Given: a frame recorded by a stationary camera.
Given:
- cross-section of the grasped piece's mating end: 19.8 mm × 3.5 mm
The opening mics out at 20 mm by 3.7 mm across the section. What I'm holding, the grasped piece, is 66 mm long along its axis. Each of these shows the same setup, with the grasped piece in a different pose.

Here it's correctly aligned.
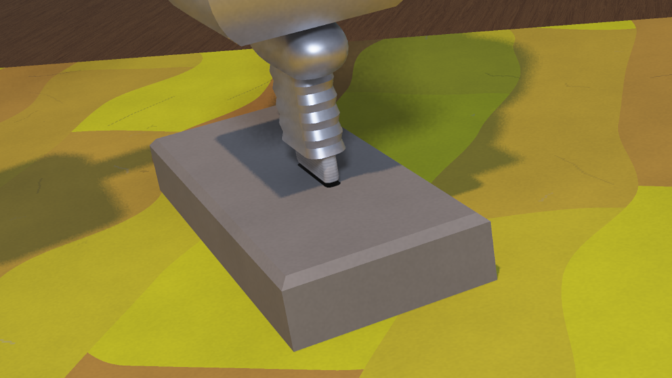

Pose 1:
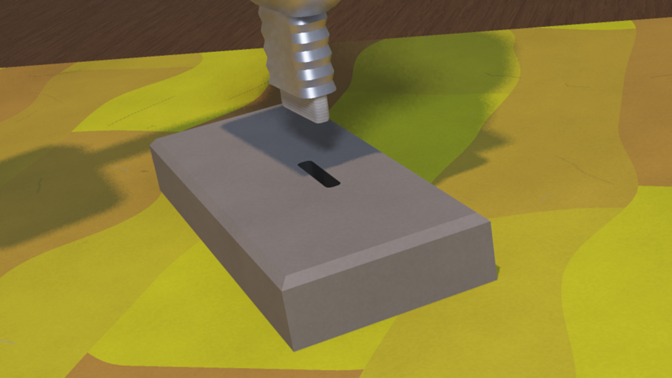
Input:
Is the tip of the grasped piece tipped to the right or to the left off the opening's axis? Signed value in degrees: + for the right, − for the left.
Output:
-2.1
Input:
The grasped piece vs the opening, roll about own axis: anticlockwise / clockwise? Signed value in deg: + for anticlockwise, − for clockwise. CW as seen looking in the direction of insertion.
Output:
5.4
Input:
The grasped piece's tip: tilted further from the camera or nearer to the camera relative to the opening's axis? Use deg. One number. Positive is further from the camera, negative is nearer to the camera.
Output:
0.2

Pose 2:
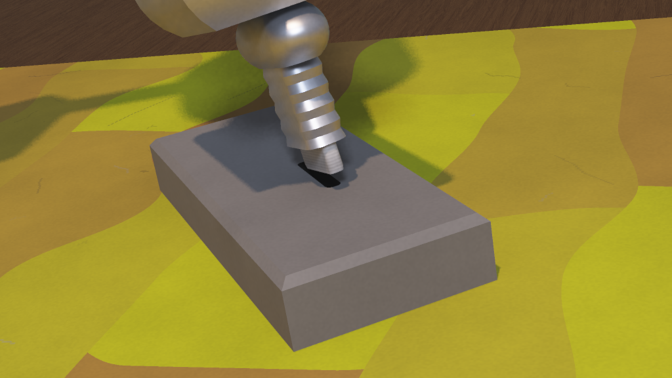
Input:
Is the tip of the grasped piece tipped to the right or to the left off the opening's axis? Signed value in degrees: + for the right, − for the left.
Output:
8.5
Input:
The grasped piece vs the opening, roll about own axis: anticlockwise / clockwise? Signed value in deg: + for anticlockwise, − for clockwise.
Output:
-0.8
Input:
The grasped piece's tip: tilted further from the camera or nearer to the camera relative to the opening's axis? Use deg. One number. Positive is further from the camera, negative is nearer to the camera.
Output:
-10.8

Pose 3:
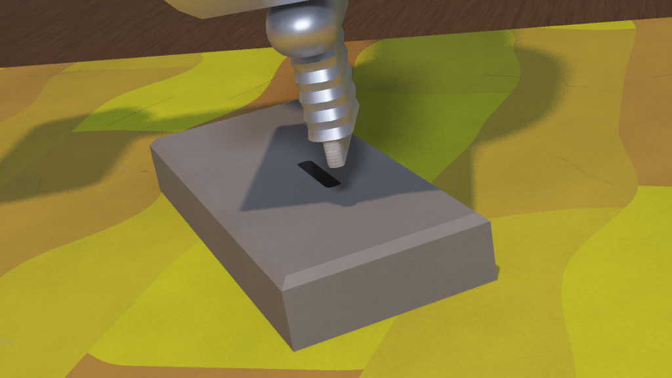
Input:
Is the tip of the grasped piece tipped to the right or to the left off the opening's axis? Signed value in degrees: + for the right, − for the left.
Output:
2.7
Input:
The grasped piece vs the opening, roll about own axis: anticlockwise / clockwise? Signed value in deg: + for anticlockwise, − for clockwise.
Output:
-29.0
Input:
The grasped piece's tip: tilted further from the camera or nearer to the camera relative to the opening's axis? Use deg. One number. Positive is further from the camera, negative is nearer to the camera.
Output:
1.0

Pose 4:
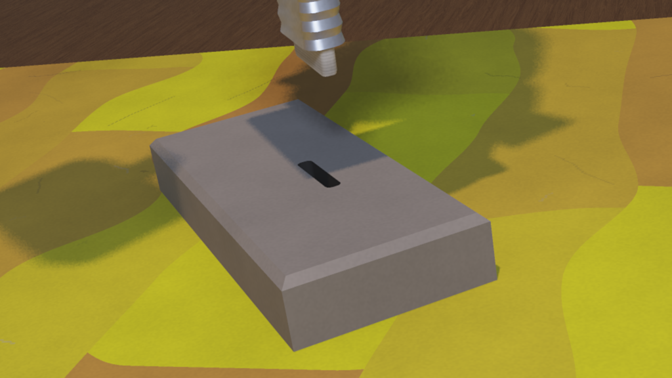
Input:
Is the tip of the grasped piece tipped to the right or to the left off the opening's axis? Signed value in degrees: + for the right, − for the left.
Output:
-1.4
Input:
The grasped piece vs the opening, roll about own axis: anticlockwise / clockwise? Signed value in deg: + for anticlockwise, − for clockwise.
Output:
-1.8
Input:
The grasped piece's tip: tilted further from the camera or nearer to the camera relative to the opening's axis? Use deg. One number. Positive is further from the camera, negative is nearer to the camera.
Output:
3.9

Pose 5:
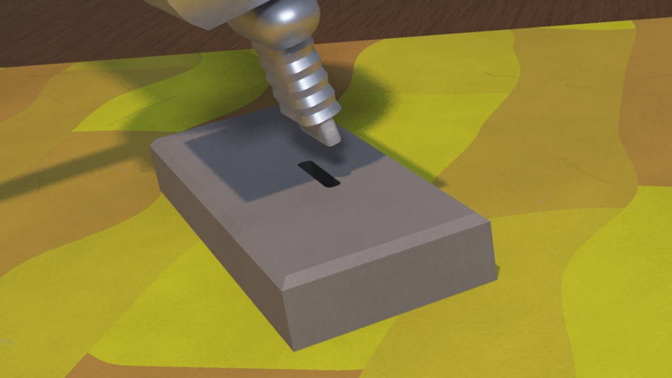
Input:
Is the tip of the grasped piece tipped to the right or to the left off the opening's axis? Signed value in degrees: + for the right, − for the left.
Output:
12.4
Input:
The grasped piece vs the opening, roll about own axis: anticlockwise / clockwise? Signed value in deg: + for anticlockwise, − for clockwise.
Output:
0.0
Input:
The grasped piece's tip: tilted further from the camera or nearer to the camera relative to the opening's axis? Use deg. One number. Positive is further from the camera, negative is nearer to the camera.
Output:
1.5

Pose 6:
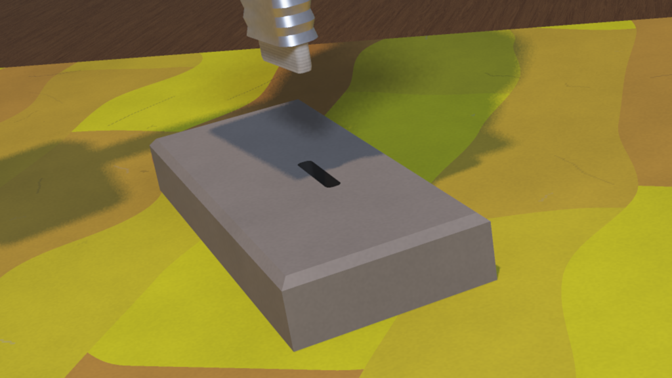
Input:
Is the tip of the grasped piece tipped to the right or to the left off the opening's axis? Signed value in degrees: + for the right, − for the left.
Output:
0.0
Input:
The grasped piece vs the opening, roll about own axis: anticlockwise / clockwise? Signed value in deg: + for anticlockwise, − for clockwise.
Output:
6.9
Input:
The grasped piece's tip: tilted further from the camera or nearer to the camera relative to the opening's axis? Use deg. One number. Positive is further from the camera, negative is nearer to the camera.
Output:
0.0

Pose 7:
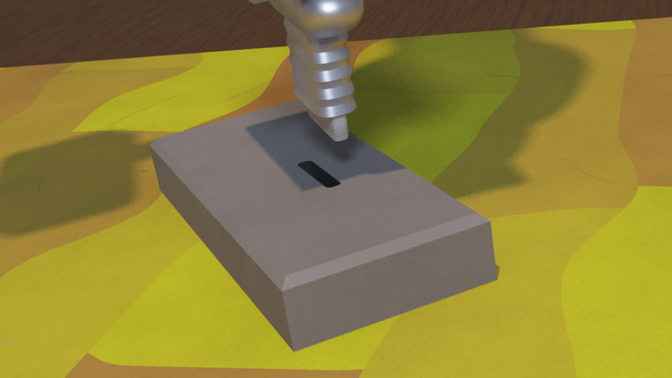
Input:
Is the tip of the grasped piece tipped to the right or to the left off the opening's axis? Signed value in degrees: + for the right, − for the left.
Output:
-1.8
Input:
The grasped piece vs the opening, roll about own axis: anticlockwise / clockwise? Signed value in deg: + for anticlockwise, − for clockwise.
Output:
-3.0
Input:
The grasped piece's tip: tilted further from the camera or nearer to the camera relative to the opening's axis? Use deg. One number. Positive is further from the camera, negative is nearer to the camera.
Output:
4.6
